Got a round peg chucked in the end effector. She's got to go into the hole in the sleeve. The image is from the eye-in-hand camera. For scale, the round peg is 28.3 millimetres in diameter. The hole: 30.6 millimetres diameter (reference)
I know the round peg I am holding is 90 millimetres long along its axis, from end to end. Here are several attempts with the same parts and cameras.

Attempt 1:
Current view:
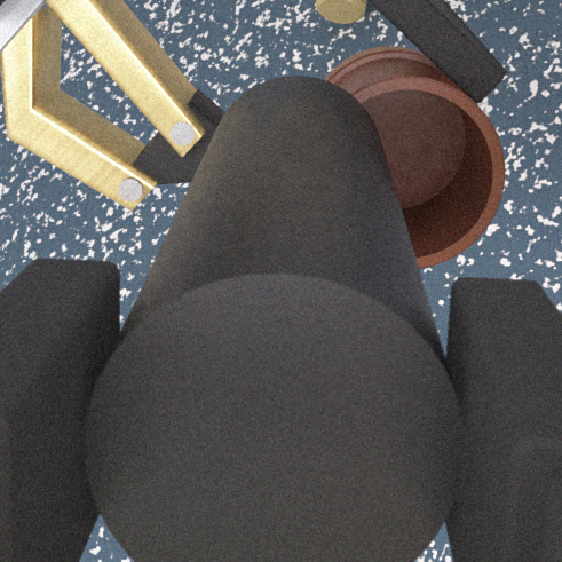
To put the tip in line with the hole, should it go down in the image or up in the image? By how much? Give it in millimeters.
5 mm down
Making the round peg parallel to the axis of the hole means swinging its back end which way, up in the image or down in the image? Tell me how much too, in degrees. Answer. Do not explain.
3 deg up
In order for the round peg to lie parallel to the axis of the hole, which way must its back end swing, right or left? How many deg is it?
1 deg left
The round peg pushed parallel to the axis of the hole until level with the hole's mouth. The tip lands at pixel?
[299, 147]
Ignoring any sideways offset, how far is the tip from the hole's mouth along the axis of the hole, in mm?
Unclear from nearly end-on: about 8 to 26 mm. A side view would help.

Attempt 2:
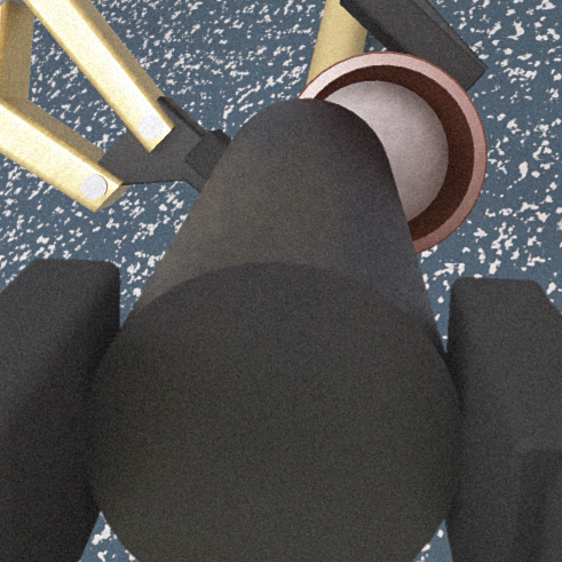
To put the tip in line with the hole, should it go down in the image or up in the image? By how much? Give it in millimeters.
4 mm up
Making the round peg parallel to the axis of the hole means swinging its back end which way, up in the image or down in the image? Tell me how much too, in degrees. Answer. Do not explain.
11 deg up
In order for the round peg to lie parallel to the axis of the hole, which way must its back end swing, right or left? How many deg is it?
0 deg
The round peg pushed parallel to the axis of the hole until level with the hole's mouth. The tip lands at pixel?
[306, 182]
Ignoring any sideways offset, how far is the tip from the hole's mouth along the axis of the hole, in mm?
Unclear from nearly end-on: about 0 to 17 mm. A side view would help.

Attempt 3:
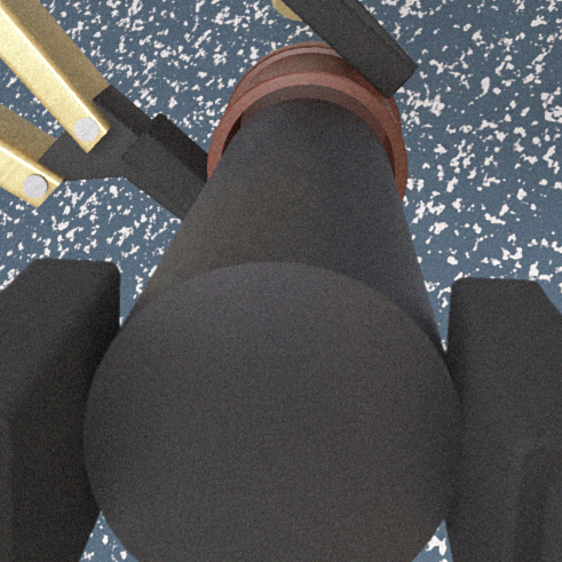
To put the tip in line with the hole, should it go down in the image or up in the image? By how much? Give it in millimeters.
0 mm
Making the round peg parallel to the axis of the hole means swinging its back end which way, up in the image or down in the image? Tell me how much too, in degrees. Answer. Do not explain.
0 deg
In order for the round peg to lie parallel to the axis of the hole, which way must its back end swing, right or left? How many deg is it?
0 deg
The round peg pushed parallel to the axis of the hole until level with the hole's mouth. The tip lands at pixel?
[307, 171]
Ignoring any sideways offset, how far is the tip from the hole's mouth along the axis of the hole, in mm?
Unclear from nearly end-on: about 5 to 23 mm. A side view would help.

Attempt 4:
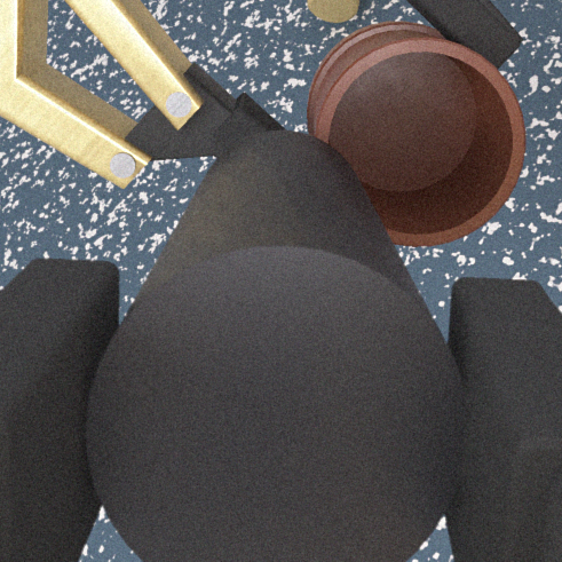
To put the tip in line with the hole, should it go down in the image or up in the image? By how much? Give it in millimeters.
12 mm up
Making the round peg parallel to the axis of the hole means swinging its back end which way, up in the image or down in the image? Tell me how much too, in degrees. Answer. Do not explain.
2 deg down
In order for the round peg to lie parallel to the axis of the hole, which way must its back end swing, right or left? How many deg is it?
2 deg left
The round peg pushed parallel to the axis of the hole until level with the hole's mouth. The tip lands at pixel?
[281, 213]
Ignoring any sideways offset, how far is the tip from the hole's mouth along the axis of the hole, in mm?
Unclear from nearly end-on: about 0 to 14 mm. A side view would help.

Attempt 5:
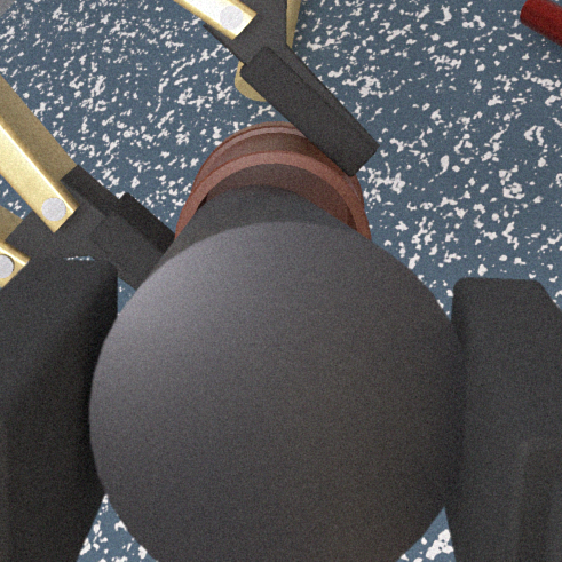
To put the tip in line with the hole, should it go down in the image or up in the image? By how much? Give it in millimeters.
1 mm up
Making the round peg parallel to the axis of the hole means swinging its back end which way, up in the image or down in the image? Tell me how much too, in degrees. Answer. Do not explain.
6 deg down
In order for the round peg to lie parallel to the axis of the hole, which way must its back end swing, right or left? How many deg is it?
3 deg left
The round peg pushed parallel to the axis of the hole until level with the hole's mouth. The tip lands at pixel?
[261, 255]
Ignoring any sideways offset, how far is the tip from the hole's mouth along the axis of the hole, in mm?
Unclear from nearly end-on: about 8 to 26 mm. A side view would help.

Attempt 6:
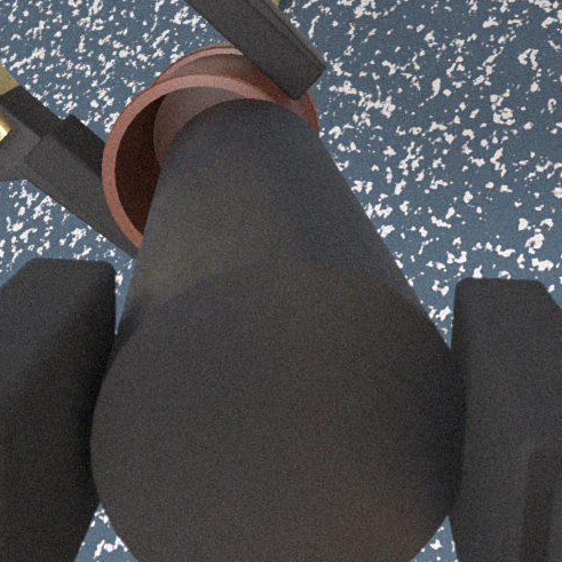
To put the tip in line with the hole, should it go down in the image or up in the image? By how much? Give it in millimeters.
0 mm
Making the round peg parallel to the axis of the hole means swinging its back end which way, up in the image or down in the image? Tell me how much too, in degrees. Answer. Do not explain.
0 deg
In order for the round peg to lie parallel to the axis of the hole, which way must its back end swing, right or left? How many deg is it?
7 deg left
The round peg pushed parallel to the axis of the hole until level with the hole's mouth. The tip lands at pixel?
[250, 175]
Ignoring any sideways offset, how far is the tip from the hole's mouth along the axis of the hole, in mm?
Unclear from nearly end-on: about 2 to 20 mm. A side view would help.

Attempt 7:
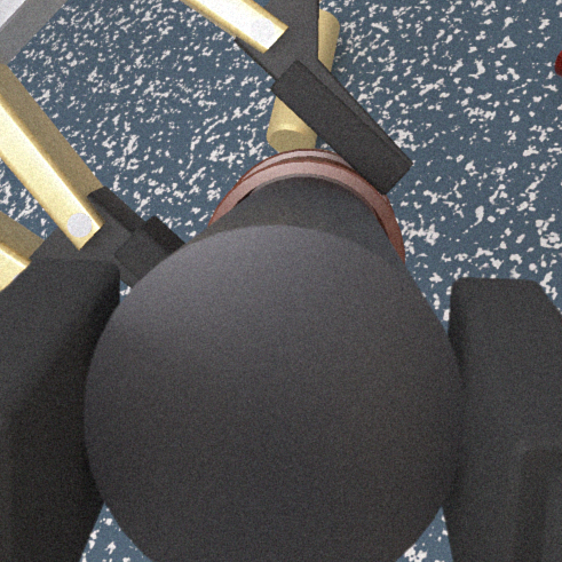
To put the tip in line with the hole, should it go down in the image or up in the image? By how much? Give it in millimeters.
1 mm down
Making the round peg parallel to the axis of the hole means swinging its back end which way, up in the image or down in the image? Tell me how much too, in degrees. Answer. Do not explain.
0 deg
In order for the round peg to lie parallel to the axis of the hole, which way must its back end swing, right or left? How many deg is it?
0 deg
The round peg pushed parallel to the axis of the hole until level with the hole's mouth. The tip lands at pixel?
[303, 257]
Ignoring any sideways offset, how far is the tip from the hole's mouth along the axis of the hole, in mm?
Unclear from nearly end-on: about 1 to 19 mm. A side view would help.

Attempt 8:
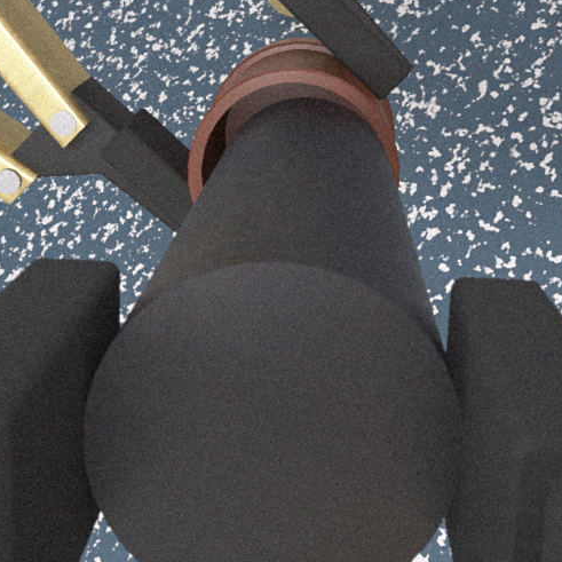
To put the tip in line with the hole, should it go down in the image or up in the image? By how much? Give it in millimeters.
1 mm up
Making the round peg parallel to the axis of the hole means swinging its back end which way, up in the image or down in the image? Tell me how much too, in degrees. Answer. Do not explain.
0 deg
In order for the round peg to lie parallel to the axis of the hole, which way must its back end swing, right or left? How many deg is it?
0 deg
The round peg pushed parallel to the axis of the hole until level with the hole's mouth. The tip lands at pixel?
[306, 181]
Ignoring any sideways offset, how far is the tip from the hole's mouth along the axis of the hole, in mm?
Unclear from nearly end-on: about 0 to 14 mm. A side view would help.
